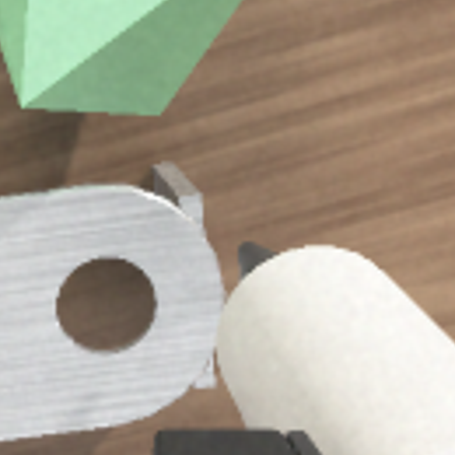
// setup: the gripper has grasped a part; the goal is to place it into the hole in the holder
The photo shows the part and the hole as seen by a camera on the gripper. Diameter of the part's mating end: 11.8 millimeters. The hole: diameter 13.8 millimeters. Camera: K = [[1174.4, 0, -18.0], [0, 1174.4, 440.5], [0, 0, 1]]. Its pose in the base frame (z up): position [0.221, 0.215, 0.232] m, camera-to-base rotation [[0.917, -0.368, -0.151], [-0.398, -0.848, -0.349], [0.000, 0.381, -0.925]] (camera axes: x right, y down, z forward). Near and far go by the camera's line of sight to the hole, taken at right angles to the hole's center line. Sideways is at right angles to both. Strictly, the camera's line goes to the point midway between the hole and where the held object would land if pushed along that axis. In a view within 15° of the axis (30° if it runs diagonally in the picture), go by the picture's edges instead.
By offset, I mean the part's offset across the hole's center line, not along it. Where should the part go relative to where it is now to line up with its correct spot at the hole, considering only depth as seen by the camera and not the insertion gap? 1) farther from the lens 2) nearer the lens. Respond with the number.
1

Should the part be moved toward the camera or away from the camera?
away from the camera

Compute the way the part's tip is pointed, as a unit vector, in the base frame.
[0.02, 0.05, -1.00]

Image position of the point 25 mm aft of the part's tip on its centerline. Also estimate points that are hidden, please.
(297,320)

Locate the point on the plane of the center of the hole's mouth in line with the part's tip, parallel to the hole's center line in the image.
(224,224)

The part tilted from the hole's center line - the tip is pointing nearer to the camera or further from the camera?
Nearer

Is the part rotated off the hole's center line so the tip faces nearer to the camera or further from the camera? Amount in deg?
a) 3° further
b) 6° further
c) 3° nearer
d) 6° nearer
c

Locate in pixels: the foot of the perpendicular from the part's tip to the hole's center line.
(117,338)

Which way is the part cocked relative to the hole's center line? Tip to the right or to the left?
Right

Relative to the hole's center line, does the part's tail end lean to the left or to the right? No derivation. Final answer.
Left

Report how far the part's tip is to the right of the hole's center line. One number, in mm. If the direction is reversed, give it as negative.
19

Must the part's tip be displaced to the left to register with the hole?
Yes

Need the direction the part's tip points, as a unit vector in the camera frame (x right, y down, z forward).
[0.00, -0.43, 0.90]

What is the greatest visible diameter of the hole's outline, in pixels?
102

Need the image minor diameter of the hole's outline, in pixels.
96

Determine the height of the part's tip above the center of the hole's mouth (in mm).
15

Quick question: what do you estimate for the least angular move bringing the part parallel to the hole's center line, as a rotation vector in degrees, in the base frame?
[-3, 1, 0]

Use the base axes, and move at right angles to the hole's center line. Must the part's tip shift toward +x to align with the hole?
No

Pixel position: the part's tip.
(247,250)

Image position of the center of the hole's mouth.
(106,306)
